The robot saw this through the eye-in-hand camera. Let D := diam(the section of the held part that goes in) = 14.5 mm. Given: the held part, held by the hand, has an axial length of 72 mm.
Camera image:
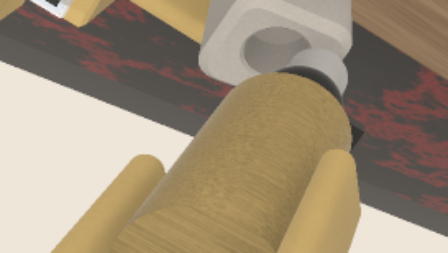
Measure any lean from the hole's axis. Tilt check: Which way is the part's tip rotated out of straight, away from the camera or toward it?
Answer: The tip is rotated 13.3° away from the camera.
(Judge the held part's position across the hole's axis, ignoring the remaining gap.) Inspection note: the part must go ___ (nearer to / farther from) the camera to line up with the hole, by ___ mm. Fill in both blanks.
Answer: Nearer to, 3.2 mm
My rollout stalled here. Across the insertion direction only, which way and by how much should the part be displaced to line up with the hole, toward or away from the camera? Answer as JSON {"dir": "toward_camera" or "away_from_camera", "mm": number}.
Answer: {"dir": "toward_camera", "mm": 3.2}
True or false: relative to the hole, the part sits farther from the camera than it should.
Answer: True
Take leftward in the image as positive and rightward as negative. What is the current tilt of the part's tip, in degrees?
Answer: -14.8°
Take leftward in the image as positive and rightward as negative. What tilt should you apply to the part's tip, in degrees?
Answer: 14.8°
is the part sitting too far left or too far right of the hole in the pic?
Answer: too far right
